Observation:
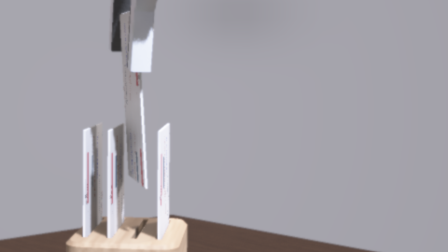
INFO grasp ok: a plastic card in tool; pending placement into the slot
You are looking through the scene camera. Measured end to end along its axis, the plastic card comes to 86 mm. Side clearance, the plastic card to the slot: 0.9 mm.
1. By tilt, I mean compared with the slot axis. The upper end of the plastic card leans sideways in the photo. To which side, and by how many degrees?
Left, 3°
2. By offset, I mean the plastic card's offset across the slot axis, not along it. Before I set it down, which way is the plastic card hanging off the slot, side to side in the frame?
Left
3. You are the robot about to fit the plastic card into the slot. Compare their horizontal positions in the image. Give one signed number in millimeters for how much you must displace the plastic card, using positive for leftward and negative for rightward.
-1.4 mm
